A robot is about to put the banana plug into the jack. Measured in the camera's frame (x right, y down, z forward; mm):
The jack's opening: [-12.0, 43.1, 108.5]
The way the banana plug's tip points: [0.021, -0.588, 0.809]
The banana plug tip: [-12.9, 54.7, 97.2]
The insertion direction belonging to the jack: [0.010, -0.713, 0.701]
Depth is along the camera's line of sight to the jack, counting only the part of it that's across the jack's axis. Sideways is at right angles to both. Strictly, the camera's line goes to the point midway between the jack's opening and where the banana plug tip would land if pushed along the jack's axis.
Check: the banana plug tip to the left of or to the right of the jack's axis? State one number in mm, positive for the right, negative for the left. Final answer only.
-0.7
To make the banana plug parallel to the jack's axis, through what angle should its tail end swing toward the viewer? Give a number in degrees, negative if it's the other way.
-9
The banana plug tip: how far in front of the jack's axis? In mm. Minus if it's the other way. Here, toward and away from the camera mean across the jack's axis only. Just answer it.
-0.2
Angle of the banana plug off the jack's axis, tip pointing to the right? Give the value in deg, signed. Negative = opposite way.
2
